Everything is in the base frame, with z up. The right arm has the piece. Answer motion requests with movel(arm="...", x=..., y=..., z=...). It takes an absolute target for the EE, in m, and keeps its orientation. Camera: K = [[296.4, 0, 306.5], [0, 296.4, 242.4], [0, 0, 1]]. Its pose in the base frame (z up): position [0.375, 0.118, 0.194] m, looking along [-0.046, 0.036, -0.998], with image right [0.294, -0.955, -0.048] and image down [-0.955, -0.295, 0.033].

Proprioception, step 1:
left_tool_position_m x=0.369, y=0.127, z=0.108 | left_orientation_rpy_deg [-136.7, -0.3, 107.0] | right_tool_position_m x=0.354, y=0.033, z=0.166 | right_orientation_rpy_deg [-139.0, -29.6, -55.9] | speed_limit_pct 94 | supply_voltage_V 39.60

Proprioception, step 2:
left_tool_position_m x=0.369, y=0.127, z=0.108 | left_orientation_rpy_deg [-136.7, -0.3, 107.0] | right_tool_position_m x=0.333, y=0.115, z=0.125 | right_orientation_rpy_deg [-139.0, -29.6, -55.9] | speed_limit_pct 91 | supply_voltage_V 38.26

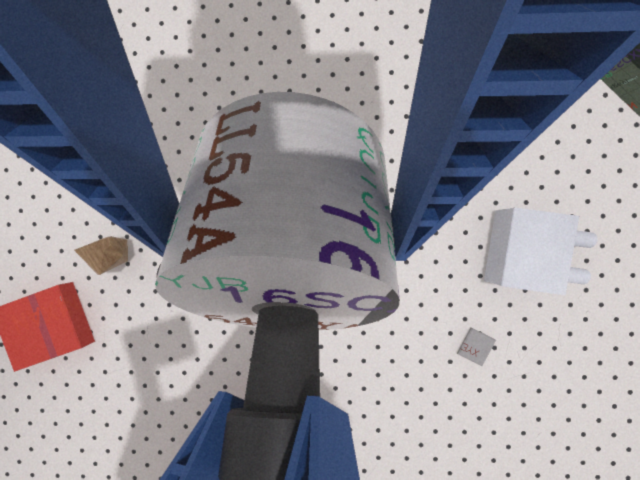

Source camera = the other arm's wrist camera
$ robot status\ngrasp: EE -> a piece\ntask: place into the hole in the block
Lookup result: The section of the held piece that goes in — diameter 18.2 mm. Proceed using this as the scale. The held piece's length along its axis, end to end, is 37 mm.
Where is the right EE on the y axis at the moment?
0.115 m

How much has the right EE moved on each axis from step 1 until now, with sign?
x=-0.021, y=0.082, z=-0.041

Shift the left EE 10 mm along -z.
movel(arm="left", x=0.369, y=0.127, z=0.098)

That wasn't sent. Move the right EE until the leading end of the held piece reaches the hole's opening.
movel(arm="right", x=0.333, y=0.116, z=0.123)

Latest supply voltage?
38.26 V
